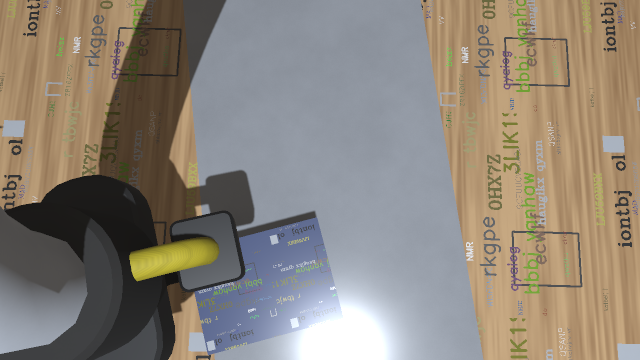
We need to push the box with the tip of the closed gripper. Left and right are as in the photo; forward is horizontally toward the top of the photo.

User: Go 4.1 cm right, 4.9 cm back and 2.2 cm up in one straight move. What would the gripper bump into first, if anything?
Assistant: The box
